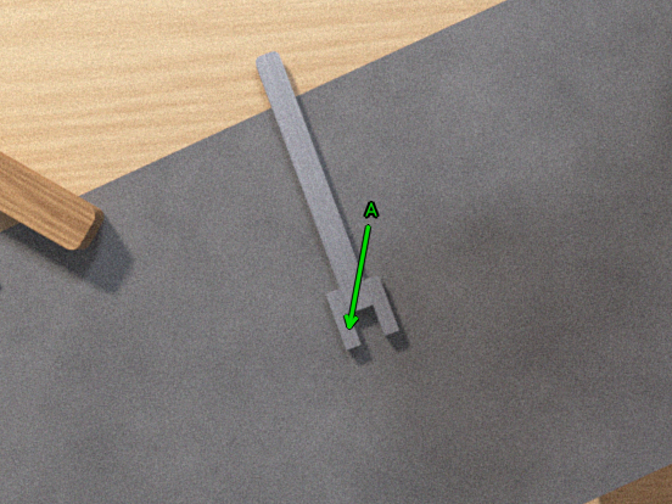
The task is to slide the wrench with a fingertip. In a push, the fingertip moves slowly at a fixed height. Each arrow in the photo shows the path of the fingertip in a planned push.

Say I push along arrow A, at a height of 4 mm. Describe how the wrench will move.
It slides, and turns clockwise by about 15° (seen from above).
